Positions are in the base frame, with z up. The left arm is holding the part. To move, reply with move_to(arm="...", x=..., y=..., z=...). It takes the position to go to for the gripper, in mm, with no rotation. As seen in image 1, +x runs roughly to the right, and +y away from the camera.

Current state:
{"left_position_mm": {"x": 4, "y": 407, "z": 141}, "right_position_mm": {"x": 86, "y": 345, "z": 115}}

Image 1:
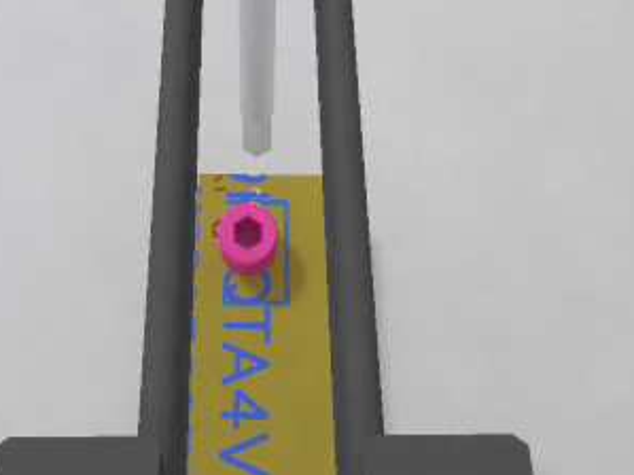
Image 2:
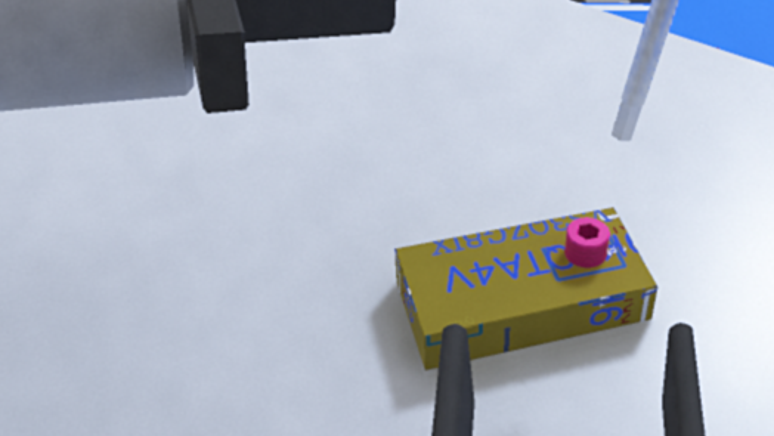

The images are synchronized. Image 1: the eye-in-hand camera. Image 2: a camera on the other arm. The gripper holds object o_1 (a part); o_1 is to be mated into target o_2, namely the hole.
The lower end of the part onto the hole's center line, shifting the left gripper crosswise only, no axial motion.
move_to(arm="left", x=2, y=402, z=141)
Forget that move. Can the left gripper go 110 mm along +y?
move_to(arm="left", x=4, y=517, z=141)
